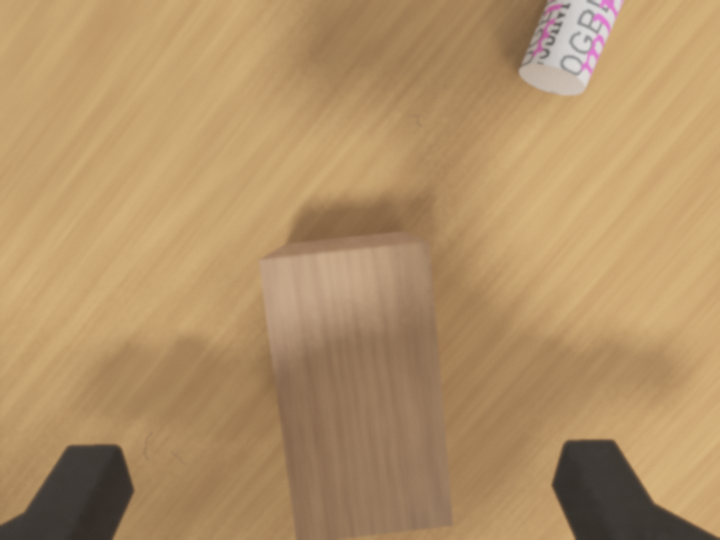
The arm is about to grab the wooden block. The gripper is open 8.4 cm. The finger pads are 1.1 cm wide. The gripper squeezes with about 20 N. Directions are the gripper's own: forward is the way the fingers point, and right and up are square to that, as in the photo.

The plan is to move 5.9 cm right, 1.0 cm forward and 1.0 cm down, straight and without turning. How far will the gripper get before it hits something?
About 3.1 cm

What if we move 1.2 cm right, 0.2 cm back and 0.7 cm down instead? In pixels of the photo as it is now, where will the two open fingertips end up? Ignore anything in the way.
(192, 502) and (610, 496)

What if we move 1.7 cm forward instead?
(159, 407) and (527, 404)
